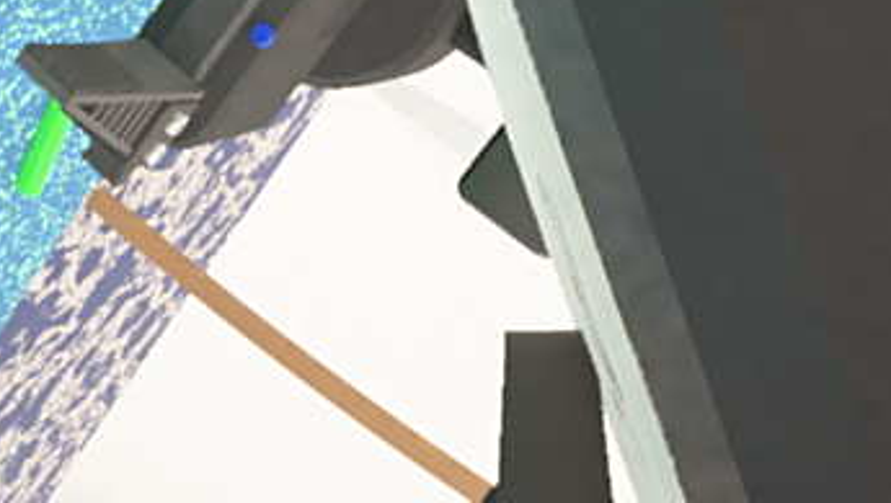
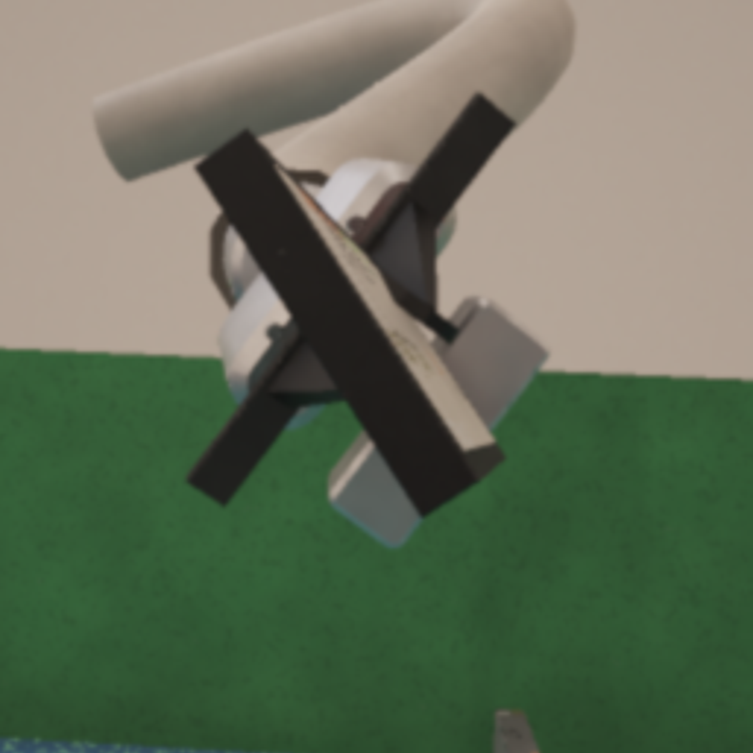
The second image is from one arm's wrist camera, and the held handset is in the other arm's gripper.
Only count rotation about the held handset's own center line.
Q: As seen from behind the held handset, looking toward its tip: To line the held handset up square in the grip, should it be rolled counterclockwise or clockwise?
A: Clockwise
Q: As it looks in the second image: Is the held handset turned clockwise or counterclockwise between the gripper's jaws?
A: Clockwise
